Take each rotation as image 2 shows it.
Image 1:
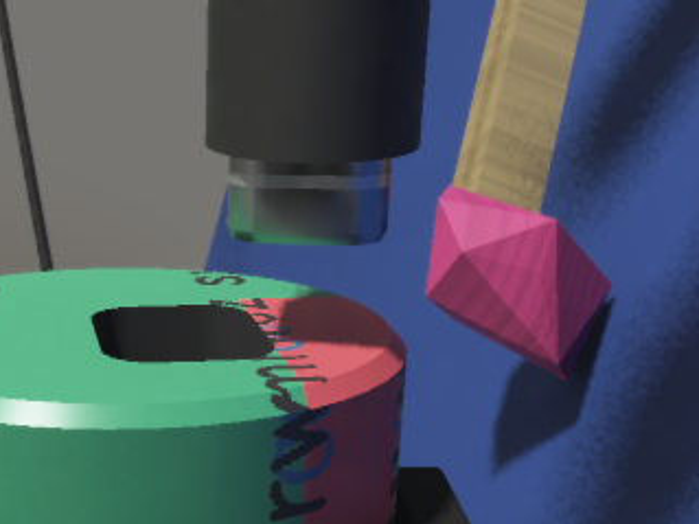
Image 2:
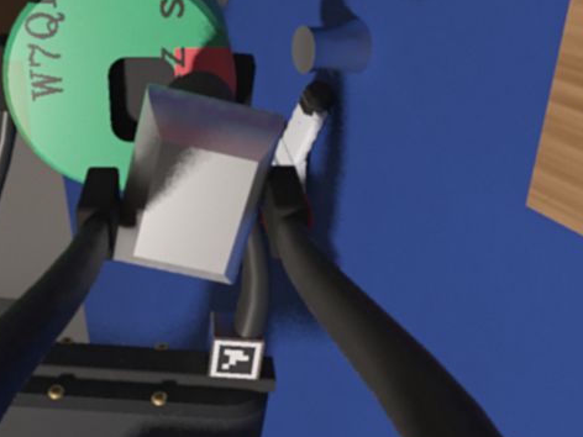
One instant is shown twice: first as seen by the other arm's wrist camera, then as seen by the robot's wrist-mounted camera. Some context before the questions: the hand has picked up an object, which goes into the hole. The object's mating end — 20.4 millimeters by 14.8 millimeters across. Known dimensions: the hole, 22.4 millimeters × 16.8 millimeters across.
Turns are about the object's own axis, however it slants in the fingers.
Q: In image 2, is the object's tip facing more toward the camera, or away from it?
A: away
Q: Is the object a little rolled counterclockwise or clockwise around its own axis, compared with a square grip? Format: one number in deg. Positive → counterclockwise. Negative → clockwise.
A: -14
